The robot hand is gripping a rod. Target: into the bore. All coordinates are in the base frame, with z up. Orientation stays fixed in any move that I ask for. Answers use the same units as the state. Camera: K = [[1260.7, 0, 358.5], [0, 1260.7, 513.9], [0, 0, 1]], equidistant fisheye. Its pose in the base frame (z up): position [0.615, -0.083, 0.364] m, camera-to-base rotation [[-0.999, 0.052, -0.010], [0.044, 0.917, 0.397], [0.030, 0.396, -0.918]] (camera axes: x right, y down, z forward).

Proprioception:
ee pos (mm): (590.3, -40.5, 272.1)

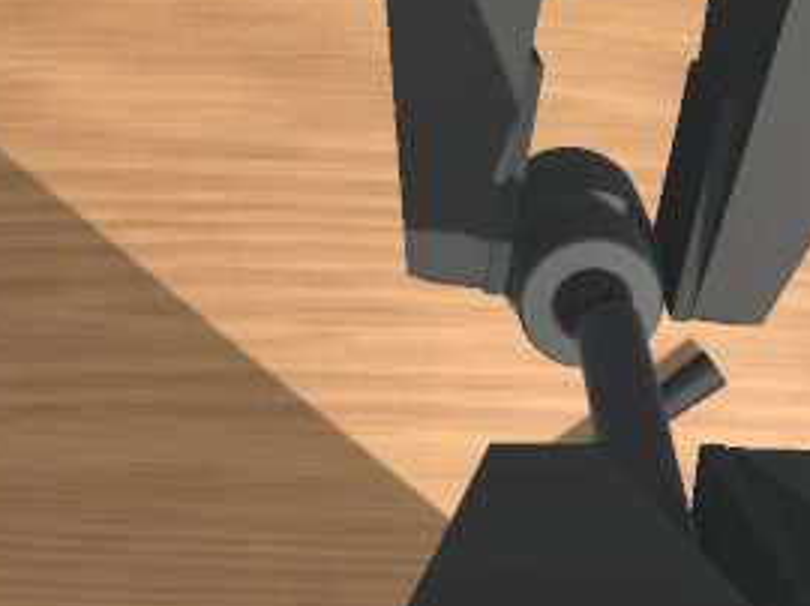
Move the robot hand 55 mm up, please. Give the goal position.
(590.3, -40.5, 327.1)
